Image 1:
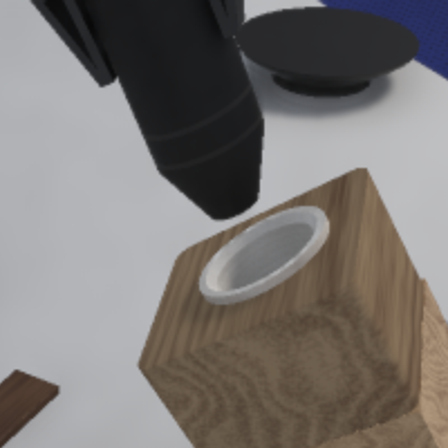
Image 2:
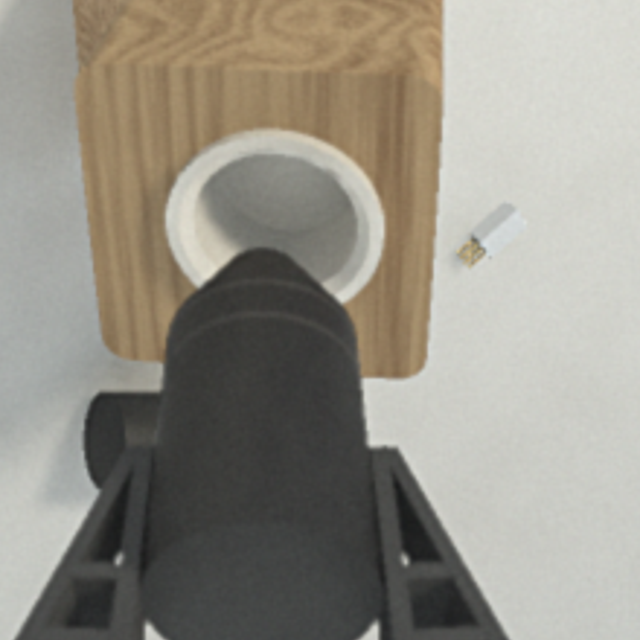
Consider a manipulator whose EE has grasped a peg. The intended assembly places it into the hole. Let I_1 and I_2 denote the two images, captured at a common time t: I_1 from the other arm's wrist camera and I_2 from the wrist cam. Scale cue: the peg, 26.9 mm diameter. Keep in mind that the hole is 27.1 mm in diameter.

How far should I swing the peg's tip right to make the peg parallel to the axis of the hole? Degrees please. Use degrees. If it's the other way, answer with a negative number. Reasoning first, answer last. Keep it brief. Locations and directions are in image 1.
Tip at (234, 206)
30 mm back along its center line: (187, 88)
If it were straight, that would be at (171, 96)
The difference has a component of 17.7 px right
At about 4.57 px/mm, that's 17.7 / 4.57 = 3.9 mm
Its back end leans asin(3.9 / 30) = 7° that way, so its tip points left
Answer: 7
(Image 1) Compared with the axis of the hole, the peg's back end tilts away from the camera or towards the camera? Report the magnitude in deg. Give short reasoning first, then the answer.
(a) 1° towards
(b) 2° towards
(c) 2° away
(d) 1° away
Tip at (234, 206)
30 mm back along its center line: (187, 88)
If it were straight, that would be at (171, 96)
The difference has a component of 1.4 px towards the camera
At about 1.07 px/mm, that's 1.4 / 1.07 = 1.3 mm
Its back end leans asin(1.3 / 30) = 2° that way, so its tip points away from the camera
Answer: b
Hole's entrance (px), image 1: (260, 250)
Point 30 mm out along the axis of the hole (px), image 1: (201, 147)
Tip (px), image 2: (261, 281)
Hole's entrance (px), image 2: (273, 232)
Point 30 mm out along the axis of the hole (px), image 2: (245, 349)
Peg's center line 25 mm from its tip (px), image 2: (261, 389)
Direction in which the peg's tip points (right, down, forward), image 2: [0.00, -0.42, 0.91]
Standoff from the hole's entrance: 13.5 mm
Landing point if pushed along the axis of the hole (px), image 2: (273, 232)
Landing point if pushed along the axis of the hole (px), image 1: (260, 251)
